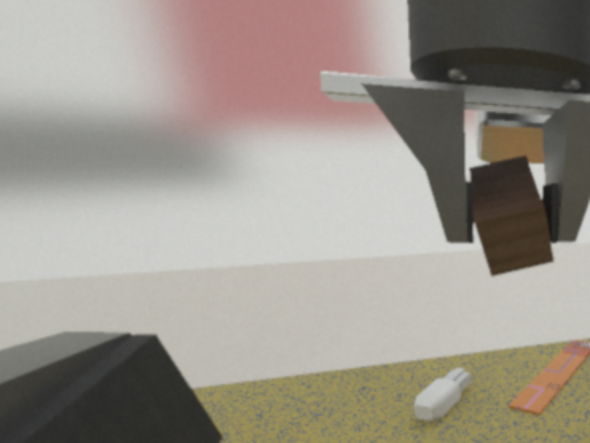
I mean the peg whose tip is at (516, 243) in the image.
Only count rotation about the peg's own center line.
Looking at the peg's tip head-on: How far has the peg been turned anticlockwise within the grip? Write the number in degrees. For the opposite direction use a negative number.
15
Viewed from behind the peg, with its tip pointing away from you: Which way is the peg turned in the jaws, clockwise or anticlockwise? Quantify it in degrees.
clockwise, 15°
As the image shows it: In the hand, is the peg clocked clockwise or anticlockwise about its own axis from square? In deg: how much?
anticlockwise, 15°
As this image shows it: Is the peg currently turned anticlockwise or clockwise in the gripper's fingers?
anticlockwise
